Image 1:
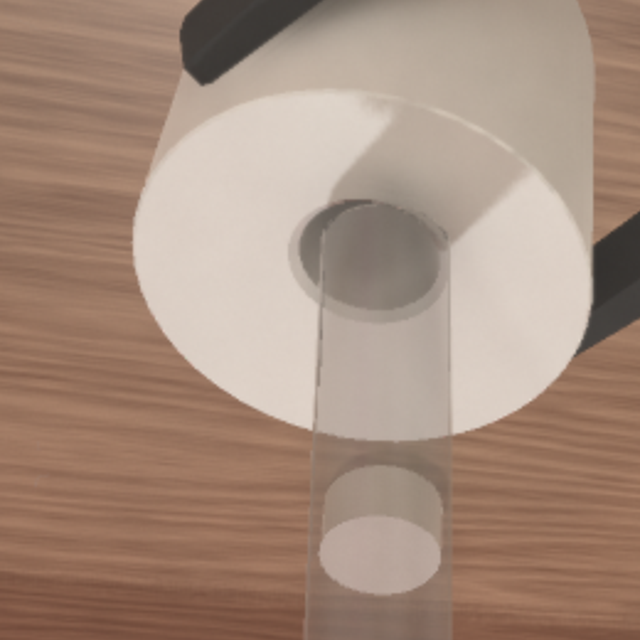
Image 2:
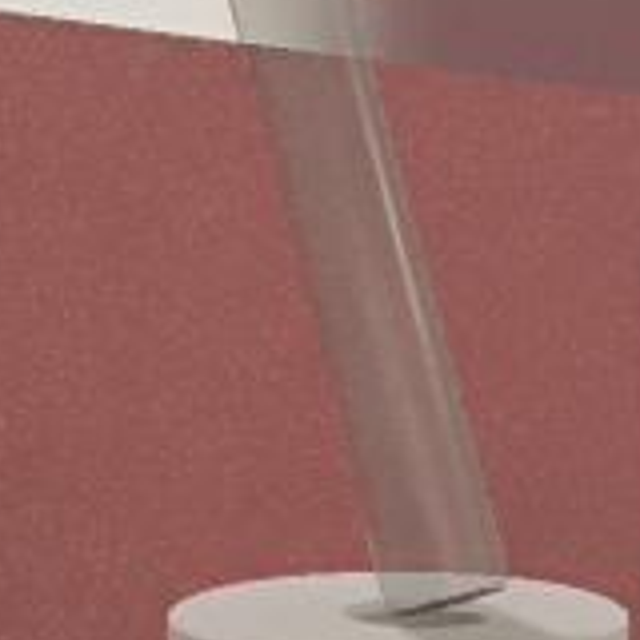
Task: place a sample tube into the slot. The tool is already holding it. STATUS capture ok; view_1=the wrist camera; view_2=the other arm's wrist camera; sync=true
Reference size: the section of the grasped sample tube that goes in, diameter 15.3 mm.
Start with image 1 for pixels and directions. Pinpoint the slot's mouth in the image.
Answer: (368, 263)

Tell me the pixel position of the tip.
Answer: (386, 238)

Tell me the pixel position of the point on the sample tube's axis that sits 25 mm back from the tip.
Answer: (383, 418)

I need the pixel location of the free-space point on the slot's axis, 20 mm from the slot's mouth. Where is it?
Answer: (350, 373)

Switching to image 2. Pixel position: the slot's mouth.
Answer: (421, 611)

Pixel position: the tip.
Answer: (449, 601)

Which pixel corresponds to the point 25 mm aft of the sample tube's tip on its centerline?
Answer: (396, 400)

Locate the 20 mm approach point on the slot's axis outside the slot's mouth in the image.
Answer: (421, 449)

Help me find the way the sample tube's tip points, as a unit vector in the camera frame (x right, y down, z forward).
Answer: [0.25, 0.96, -0.13]

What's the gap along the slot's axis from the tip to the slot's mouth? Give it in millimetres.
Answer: 2.2 mm

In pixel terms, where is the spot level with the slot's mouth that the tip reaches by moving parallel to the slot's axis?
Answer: (449, 620)

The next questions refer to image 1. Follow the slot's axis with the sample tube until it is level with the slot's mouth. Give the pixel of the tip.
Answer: (388, 227)

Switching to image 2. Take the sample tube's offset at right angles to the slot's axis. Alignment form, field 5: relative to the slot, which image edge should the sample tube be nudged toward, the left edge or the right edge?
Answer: Left edge

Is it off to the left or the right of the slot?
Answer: right

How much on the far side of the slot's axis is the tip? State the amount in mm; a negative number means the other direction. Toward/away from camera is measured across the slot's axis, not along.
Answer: -5.5

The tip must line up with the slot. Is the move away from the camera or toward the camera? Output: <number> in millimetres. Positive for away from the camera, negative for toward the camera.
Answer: 5.5

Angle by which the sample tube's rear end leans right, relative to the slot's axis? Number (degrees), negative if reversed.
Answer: -15

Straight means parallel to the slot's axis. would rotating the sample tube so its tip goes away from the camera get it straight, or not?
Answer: yes

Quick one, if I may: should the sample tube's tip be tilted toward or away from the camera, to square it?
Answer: Away
